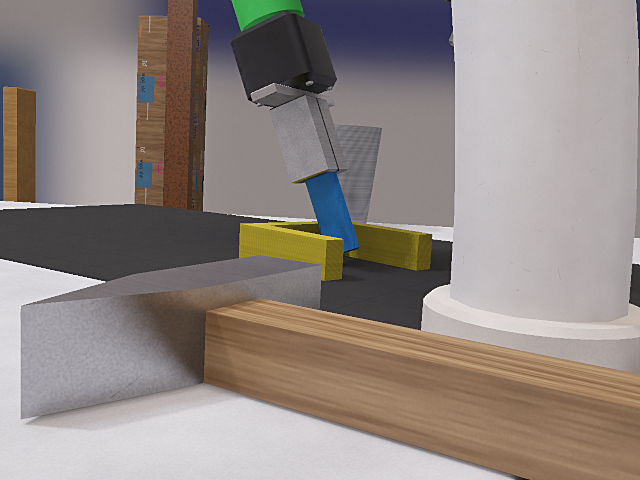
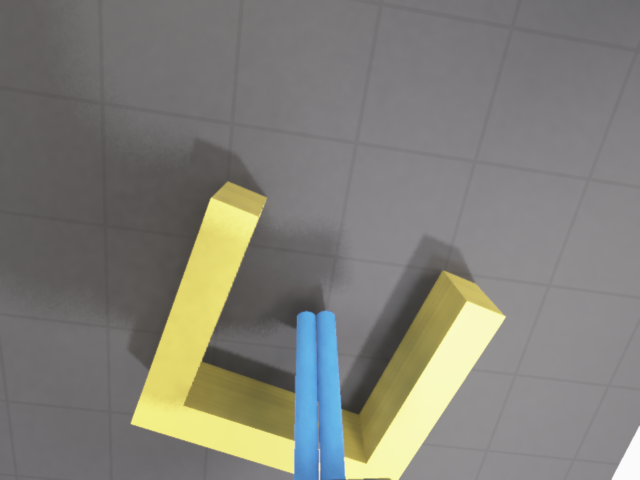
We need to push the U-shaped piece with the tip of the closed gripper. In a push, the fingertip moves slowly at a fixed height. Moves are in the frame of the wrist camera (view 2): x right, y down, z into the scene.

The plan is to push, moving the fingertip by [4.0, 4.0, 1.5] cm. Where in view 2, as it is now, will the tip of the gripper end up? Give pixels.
[417, 418]

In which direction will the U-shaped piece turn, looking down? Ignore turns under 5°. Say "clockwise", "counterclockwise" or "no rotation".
clockwise
